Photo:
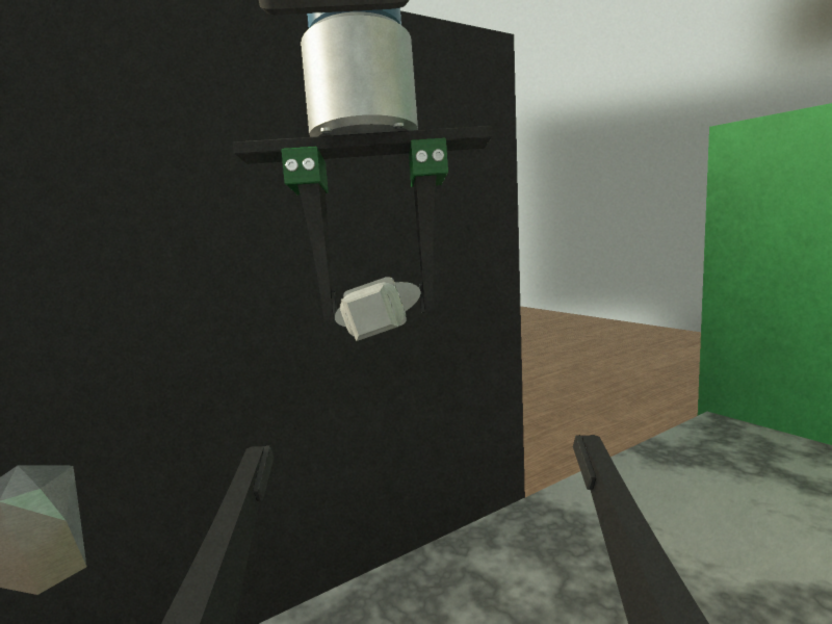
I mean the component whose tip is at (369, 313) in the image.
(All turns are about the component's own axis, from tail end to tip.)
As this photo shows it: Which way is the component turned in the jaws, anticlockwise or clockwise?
anticlockwise
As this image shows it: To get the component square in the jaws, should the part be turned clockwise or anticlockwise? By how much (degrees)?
14.8 degrees clockwise
